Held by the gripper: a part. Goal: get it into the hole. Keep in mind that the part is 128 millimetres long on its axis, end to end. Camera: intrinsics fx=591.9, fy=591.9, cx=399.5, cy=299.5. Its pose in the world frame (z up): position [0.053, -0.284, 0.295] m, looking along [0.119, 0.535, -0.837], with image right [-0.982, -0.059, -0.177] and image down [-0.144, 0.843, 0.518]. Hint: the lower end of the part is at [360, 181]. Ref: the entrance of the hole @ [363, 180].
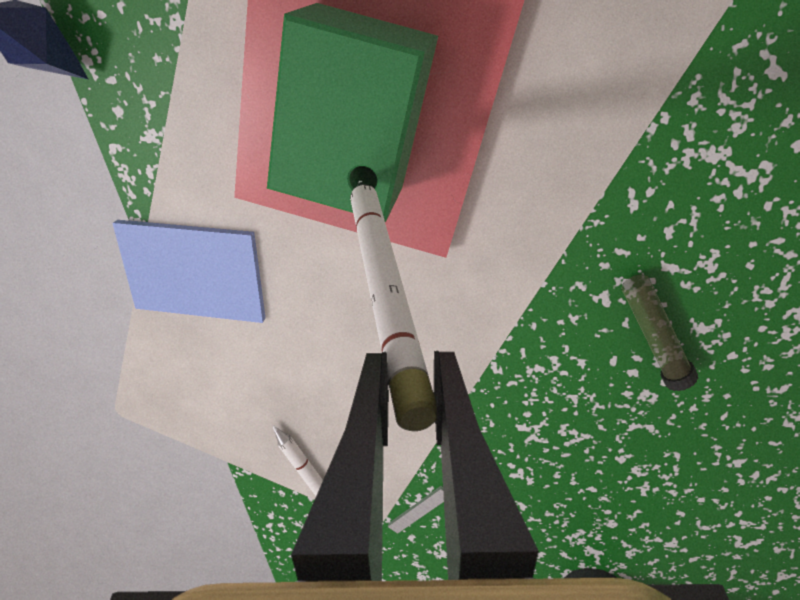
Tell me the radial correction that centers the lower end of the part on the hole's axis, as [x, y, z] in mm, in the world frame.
[-0.6, 0.3, 0.0]
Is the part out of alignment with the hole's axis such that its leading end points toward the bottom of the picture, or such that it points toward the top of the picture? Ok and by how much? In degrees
5 deg up
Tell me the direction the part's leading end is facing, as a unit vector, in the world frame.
[0.34, -0.07, -0.94]
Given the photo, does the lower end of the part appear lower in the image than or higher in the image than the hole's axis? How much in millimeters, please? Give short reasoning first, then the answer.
Leading end at [360, 181], hole at [363, 180]
Gap along the axis ≈ 2.8 mm
Pushed straight in, it lands at [361, 179]
Its miss has a component of 0.8 px toward the top of the picture
Scale that way ≈ 2.33 px/mm
Offset = 0.8 / 2.33 = 0.3 mm
Answer: 0.3 mm higher
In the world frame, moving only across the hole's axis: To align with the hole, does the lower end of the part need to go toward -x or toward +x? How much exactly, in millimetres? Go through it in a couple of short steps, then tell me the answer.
Move to the right ≈ 0.5 mm, along [-1.00, -0.06, 0.00]
Move toward the bottom of the picture ≈ 0.3 mm, along [-0.06, 1.00, 0.00]
x: 0.5 × -1.0 + 0.3 × -0.06 = -0.5 mm
Answer: 0.5 mm -x
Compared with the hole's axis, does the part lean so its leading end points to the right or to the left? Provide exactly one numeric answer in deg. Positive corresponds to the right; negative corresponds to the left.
-19
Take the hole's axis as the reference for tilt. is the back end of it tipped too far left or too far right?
right
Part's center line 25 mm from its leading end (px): [367, 211]
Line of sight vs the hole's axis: 24 deg
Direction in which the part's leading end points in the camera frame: [-0.16, -0.60, 0.79]
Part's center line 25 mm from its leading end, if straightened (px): [344, 205]
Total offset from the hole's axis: 0.6 mm
